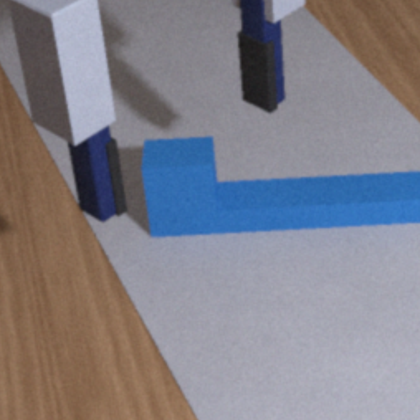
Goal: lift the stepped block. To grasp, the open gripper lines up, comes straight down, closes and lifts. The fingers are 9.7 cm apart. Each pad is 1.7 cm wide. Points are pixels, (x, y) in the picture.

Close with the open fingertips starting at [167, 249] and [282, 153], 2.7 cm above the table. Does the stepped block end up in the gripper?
No
